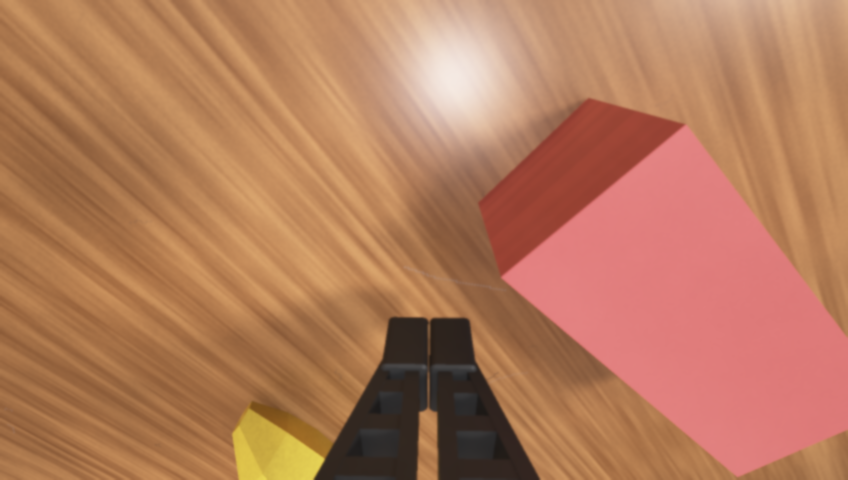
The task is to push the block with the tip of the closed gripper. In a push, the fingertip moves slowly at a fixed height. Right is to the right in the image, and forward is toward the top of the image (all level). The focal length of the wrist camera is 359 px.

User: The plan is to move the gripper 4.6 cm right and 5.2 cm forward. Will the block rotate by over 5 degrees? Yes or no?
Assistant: Yes
